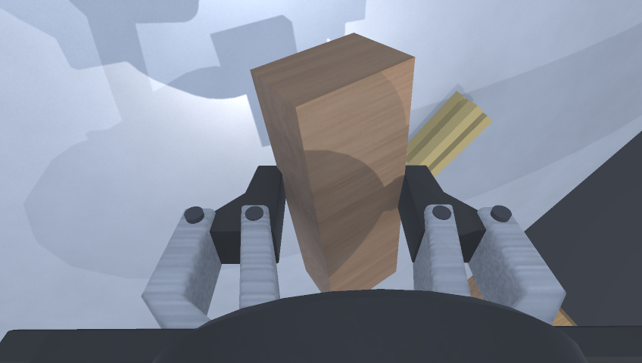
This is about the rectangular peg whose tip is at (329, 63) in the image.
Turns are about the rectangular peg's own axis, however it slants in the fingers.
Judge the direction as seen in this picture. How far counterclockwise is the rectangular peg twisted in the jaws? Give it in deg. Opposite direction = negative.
+32
